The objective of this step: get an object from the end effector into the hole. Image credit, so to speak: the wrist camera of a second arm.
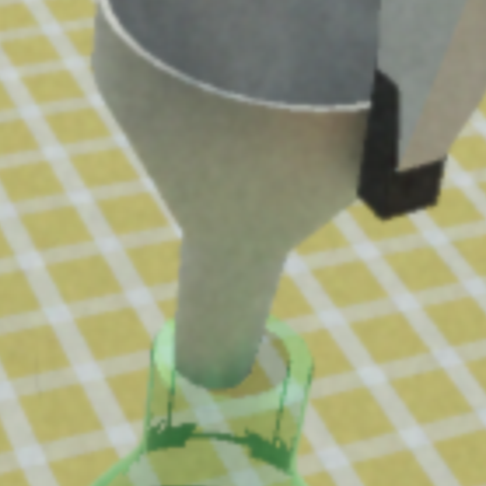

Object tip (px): (212,359)
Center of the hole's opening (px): (232,356)
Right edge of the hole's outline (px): (290,365)
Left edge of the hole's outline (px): (174,348)
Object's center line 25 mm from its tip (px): (239,218)
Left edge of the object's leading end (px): (172,352)
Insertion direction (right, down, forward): [-0.05, 0.70, 0.71]
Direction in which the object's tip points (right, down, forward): [-0.08, 0.65, 0.75]
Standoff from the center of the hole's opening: 0.5 mm
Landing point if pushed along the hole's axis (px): (212,362)
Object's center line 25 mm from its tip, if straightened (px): (233,210)
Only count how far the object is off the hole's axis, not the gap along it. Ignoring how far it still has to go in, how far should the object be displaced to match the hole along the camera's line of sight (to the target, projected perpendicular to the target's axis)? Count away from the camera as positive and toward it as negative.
+1.7 mm
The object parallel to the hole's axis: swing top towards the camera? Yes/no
No
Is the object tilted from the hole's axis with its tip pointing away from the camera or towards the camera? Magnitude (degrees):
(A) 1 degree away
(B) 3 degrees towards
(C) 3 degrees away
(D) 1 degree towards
C
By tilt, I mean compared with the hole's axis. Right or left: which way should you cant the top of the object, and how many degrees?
Left, 2 degrees
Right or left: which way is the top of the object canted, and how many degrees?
Right, 2 degrees
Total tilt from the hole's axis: 4 degrees
